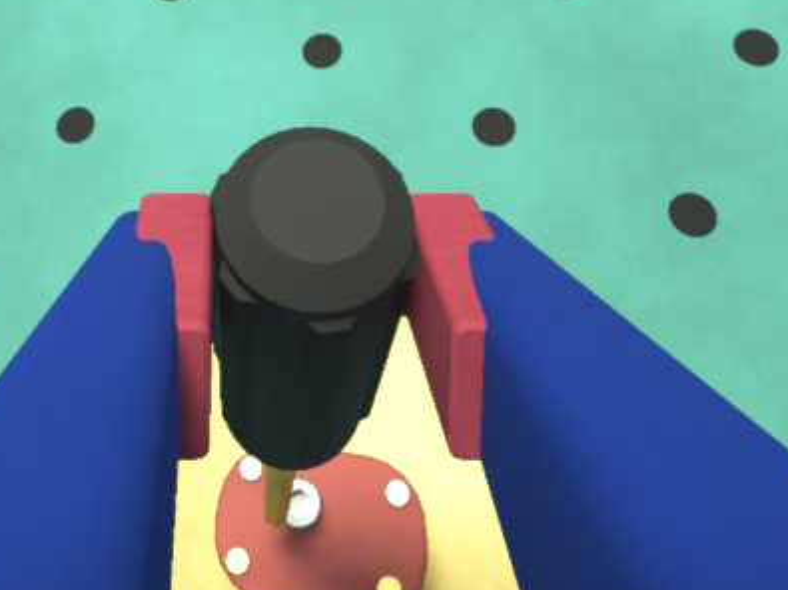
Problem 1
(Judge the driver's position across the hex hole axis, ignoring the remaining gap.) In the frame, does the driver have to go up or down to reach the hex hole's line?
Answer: It has to go up in the frame.
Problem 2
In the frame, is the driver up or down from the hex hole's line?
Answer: It's down from the line in the frame.
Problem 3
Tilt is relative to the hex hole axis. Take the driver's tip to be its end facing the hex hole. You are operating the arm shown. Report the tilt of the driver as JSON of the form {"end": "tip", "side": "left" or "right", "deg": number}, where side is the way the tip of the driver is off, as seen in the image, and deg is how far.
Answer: {"end": "tip", "side": "left", "deg": 9.1}
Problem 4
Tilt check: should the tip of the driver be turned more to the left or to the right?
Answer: right
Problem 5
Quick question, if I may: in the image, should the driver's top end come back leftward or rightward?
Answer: It should come back 9.1° leftward.
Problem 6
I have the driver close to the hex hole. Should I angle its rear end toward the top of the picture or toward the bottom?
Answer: Bottom
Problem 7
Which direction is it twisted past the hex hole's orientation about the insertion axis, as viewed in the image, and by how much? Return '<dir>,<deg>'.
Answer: counterclockwise,10.5
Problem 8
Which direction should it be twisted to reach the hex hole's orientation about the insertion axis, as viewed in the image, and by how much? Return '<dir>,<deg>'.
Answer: clockwise,10.5
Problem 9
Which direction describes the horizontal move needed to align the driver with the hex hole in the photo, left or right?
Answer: Right
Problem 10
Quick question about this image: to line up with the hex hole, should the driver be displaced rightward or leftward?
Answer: It should be displaced rightward.
